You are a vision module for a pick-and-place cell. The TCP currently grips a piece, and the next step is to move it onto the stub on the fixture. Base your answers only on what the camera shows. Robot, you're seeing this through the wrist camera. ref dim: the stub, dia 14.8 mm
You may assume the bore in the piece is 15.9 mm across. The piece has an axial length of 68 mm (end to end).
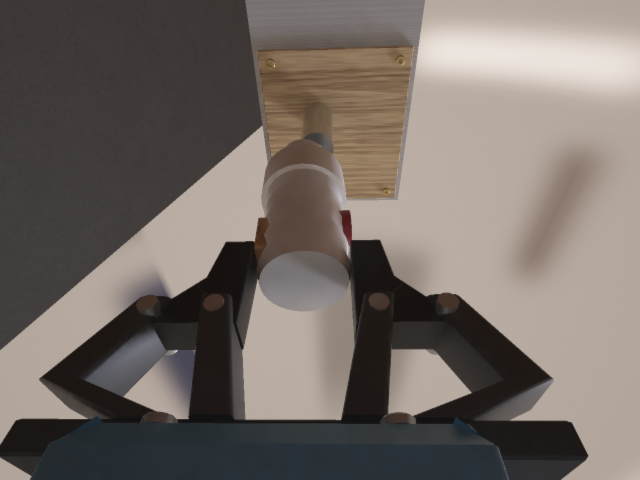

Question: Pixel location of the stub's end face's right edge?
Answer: (333, 150)

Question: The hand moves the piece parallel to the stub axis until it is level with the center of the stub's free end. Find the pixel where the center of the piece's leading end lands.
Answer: (304, 150)

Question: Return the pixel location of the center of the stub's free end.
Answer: (316, 148)

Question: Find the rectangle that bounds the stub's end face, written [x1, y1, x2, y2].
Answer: [299, 132, 333, 164]

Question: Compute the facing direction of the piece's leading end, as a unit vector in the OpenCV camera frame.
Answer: [-0.04, -0.65, 0.76]

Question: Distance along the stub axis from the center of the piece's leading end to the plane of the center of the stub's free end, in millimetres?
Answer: 9 mm

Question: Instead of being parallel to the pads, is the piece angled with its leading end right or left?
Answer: Left

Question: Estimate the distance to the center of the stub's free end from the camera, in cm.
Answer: 15.8 cm

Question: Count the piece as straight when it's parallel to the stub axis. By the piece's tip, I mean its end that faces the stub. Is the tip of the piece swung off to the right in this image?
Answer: No.

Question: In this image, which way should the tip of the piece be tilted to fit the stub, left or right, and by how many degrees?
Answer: Right, 3.0 degrees

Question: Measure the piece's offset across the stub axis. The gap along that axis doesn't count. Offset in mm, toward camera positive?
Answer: -1 mm

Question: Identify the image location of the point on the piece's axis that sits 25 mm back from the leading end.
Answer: (303, 194)

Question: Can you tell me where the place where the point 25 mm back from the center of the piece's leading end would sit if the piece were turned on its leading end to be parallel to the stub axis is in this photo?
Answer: (300, 193)

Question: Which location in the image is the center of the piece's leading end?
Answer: (303, 160)
